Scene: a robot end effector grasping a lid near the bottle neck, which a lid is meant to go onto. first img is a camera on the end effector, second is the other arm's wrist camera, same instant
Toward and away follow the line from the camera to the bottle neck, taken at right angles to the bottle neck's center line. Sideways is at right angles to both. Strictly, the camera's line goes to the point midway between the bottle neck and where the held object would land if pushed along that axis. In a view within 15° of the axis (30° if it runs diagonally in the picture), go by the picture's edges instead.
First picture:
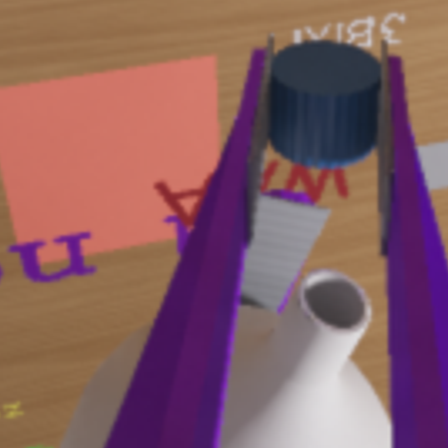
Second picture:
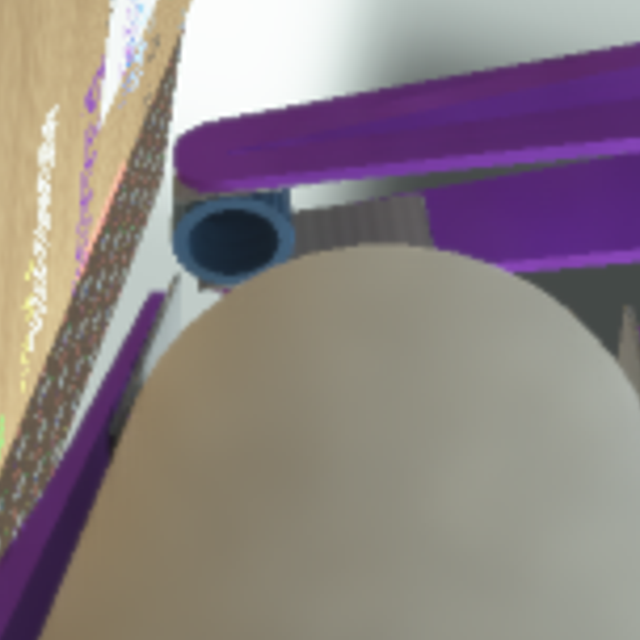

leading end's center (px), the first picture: [322, 136]
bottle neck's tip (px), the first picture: [334, 300]
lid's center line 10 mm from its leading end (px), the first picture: [325, 84]
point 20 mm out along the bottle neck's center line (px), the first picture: [386, 210]
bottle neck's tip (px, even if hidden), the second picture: [401, 301]
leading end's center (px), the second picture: [233, 242]
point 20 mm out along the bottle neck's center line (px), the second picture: [405, 240]
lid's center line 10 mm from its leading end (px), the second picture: [231, 198]
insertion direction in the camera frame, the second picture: [-0.06, 0.38, -0.92]
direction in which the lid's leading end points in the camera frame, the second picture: [0.11, 0.64, -0.76]
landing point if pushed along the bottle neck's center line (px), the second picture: [224, 269]
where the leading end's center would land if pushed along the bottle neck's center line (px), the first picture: [303, 172]
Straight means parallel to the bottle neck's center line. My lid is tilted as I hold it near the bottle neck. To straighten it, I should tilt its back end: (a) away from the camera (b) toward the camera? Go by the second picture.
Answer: a
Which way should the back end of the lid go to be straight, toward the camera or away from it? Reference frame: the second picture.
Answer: Away from the camera, by 15.7°.
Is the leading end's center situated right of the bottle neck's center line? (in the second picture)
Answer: no
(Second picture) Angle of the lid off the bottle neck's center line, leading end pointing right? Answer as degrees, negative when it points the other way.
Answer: 12.4
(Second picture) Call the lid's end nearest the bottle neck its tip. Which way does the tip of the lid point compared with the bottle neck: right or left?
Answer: Right
